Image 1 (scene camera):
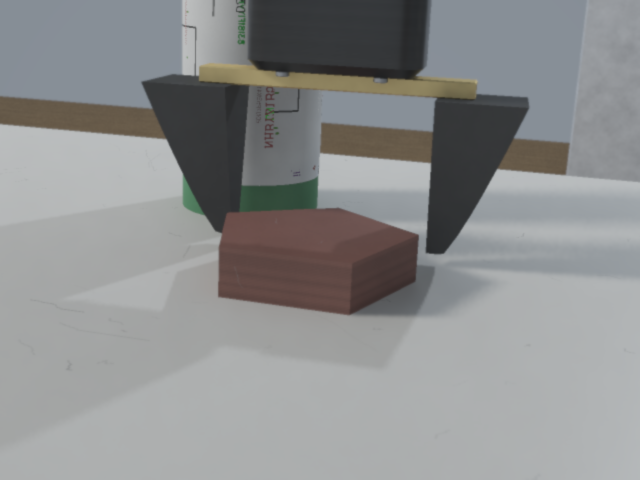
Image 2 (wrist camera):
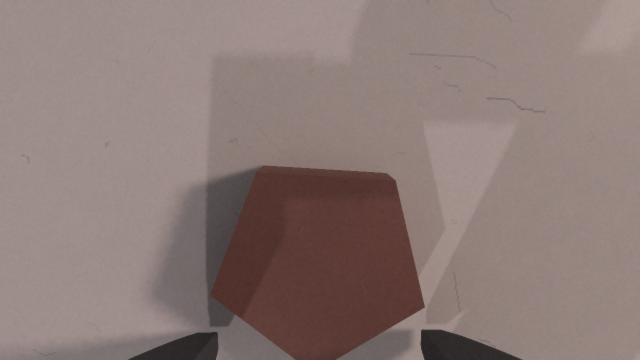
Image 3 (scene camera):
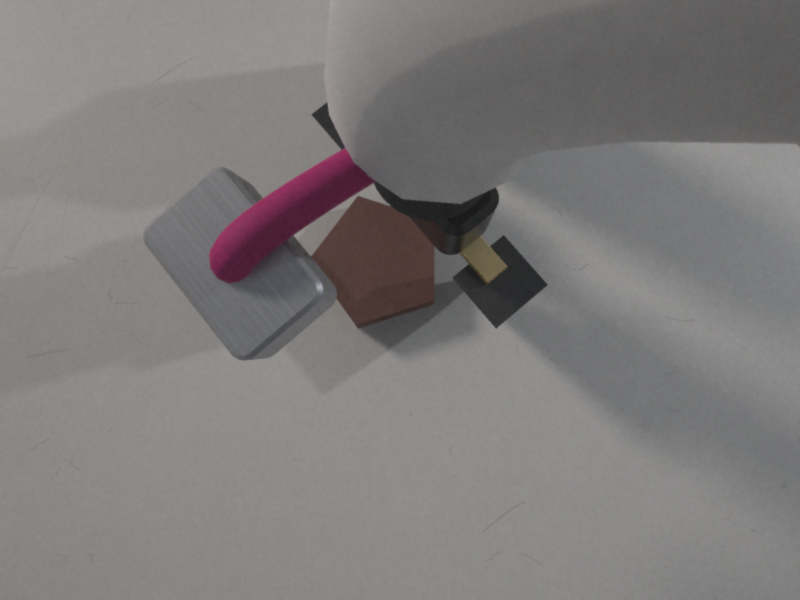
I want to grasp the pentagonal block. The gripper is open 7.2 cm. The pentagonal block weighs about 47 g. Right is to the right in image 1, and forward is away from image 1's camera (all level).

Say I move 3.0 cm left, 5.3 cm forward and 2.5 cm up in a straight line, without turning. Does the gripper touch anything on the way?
Yes.
